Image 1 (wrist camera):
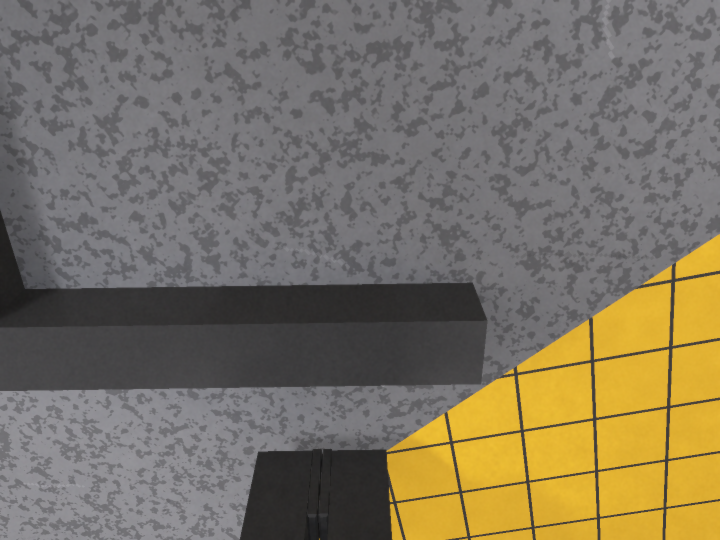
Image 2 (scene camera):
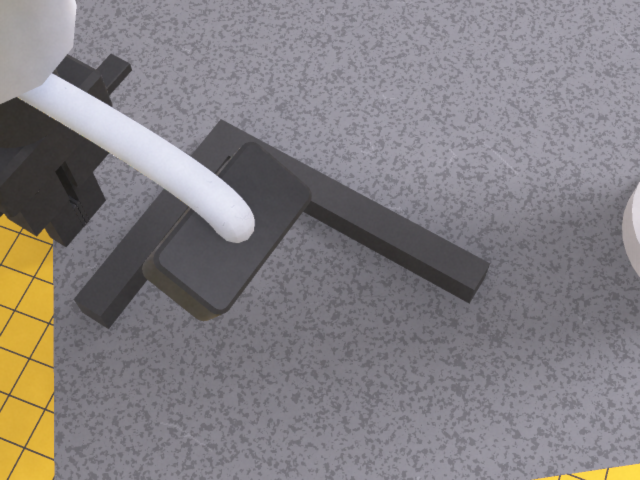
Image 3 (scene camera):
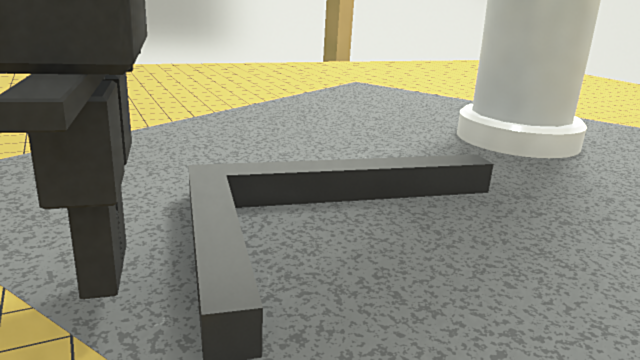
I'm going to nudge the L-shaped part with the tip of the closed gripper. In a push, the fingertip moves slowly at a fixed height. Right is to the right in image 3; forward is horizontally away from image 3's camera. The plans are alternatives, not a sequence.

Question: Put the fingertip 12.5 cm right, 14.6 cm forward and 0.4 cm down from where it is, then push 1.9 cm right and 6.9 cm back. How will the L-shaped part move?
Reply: It slides, and turns clockwise by about 30° (seen from above).

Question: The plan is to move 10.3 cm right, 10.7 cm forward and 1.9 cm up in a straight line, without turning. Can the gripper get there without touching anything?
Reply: No

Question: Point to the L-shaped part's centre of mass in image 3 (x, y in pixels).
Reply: (306, 201)

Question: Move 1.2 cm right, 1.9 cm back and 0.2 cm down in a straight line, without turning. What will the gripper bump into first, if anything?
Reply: Nothing

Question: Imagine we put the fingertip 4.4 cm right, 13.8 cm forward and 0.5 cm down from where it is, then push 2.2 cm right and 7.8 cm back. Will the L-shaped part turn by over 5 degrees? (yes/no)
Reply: no

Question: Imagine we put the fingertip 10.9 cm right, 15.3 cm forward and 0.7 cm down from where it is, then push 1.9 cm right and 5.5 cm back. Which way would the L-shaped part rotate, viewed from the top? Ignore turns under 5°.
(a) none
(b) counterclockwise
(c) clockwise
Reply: c

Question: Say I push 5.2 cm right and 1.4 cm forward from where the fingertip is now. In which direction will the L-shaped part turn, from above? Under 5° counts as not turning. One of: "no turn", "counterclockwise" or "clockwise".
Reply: counterclockwise

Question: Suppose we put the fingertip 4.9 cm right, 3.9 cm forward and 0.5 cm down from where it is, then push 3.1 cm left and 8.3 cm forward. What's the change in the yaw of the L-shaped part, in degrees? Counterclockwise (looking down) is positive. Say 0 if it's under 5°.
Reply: -26

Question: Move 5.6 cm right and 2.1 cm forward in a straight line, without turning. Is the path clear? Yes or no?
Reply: No

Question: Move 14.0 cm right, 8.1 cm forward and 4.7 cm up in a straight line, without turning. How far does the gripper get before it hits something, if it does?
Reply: All the way
